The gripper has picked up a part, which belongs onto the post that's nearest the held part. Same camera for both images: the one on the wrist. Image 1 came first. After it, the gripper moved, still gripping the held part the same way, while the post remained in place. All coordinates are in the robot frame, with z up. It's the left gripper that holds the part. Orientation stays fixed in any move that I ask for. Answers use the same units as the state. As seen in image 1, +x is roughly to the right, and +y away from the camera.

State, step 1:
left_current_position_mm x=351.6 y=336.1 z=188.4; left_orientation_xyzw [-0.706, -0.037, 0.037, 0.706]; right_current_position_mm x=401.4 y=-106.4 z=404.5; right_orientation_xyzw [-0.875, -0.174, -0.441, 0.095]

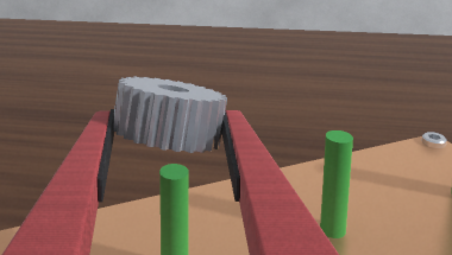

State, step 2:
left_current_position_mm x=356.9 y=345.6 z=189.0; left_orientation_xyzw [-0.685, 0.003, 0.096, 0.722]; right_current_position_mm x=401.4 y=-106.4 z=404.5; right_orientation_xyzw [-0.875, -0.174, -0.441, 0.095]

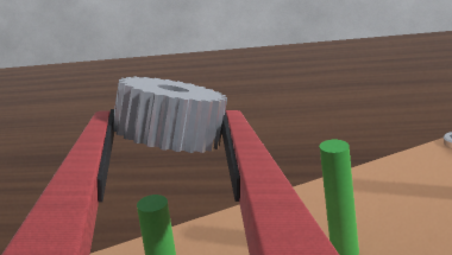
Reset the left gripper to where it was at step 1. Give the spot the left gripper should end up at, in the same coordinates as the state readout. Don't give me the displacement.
x=351.6 y=336.1 z=188.4
